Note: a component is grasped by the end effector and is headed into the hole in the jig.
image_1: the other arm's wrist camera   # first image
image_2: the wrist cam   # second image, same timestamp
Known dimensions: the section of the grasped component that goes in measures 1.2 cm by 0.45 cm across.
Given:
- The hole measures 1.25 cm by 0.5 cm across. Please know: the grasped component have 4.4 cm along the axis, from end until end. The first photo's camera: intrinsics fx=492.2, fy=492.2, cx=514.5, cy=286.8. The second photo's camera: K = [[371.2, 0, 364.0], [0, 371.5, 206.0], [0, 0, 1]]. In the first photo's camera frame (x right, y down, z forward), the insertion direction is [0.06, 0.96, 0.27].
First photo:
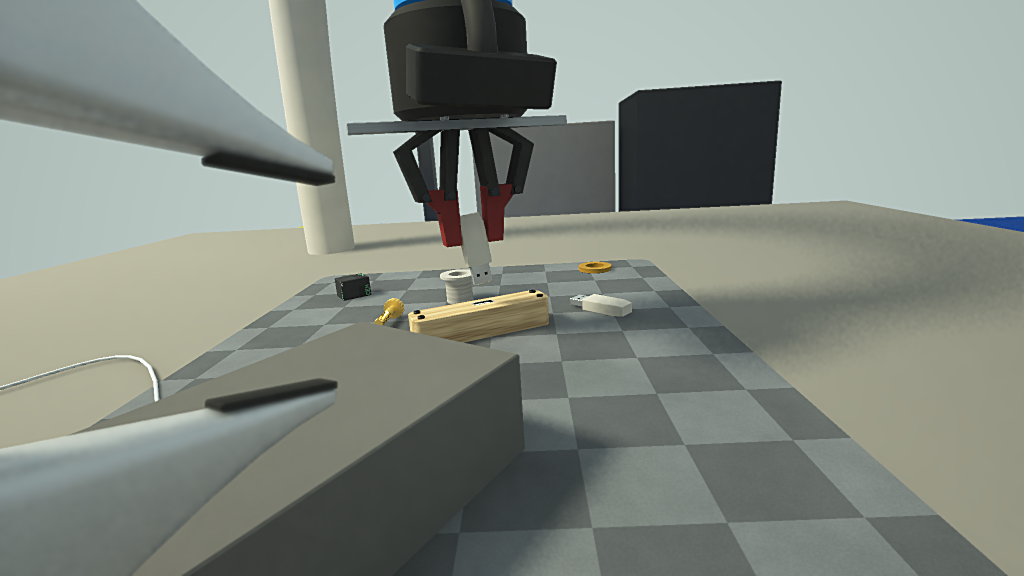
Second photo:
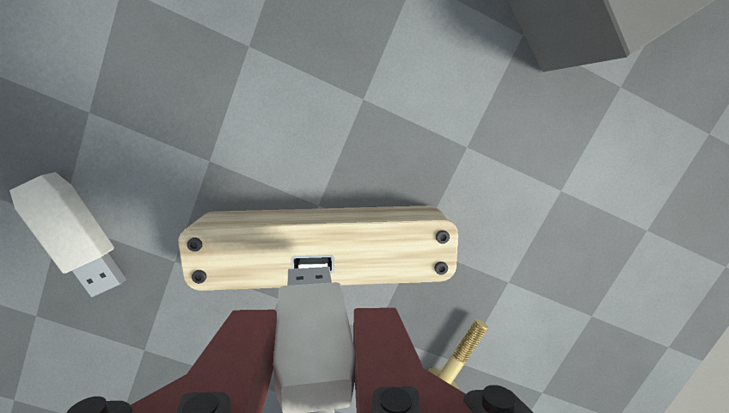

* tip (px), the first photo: (483, 282)
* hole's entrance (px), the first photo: (483, 302)
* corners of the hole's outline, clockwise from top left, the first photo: (472, 303), (490, 299), (493, 301), (475, 305)
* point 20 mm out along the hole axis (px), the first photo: (480, 272)
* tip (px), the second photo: (308, 274)
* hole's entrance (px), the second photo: (312, 264)
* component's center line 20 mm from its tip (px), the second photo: (311, 316)
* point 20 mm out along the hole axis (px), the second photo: (307, 293)
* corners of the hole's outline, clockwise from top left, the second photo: (293, 258), (331, 257), (331, 270), (294, 272)
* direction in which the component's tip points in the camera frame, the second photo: [-0.17, -0.34, 0.92]
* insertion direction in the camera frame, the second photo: [-0.06, -0.26, 0.96]
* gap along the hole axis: 14.4 mm
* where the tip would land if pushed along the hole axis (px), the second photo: (312, 255)
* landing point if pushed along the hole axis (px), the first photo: (484, 303)
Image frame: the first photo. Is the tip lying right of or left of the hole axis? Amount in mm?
1.0 mm right
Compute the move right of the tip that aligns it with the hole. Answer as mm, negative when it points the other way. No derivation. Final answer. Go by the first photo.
-1.0
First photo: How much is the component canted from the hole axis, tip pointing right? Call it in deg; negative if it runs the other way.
8
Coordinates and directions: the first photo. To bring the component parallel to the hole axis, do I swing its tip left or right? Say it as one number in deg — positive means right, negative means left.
-8
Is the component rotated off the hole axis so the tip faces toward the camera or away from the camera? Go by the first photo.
toward
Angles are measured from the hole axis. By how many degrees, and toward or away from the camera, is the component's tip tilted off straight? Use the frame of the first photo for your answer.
3 degrees, toward the camera.
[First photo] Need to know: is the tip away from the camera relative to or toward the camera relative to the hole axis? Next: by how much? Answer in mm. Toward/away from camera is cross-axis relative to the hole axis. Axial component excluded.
3.2 mm toward
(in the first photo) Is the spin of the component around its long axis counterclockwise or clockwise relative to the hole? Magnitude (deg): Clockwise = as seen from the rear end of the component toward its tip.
2 degrees clockwise
